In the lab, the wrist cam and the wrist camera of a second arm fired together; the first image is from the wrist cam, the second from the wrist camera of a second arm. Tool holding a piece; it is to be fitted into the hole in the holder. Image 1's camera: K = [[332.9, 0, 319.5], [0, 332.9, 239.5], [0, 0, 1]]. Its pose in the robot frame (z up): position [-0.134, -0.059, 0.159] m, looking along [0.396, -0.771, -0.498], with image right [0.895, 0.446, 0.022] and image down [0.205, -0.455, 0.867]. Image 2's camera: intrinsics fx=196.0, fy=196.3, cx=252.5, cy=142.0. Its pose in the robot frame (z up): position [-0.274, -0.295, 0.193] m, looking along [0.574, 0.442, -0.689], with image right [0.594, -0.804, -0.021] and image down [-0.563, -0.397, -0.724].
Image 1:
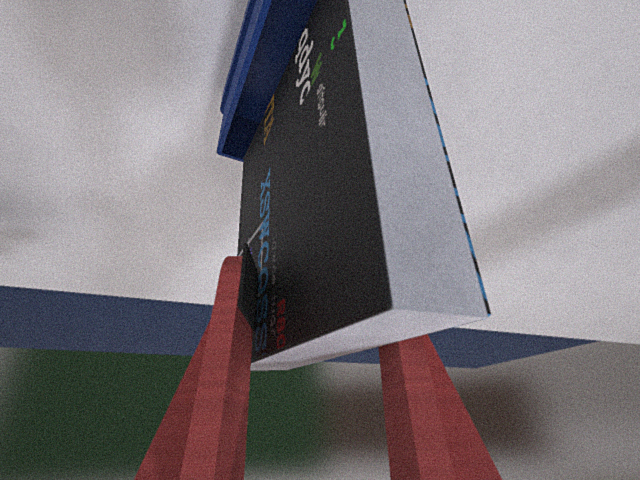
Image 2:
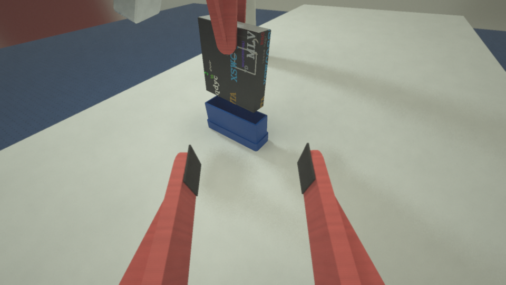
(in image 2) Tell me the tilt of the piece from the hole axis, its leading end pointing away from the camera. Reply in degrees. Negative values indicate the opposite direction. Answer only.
0

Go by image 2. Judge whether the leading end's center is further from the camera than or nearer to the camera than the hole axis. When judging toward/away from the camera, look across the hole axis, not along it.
further

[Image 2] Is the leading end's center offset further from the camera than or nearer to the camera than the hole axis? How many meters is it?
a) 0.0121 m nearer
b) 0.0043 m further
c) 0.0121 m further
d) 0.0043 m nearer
c

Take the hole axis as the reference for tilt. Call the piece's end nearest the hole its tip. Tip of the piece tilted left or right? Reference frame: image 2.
Left

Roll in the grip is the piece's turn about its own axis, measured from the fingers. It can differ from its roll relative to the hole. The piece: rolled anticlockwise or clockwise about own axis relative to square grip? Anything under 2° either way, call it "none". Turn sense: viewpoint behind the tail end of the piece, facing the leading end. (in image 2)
clockwise

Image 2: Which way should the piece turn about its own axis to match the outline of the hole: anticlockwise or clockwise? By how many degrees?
anticlockwise, 1°
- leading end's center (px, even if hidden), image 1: [304, 95]
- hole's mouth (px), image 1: [275, 88]
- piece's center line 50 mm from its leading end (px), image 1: [309, 213]
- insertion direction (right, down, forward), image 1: [-0.02, -0.87, 0.50]
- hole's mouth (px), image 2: [234, 108]
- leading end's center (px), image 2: [233, 98]
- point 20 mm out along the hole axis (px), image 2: [233, 95]
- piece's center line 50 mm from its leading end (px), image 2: [233, 61]
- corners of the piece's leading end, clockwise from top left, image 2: [206, 90], [216, 85], [262, 106], [253, 113]
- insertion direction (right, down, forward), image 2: [0.02, 0.72, 0.69]
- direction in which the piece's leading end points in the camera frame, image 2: [-0.05, 0.73, 0.68]
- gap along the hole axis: 0.0089 m
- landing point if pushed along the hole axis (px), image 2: [234, 103]
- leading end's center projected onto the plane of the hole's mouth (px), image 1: [304, 79]

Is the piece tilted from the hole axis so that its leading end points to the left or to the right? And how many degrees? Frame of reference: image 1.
left, 2°
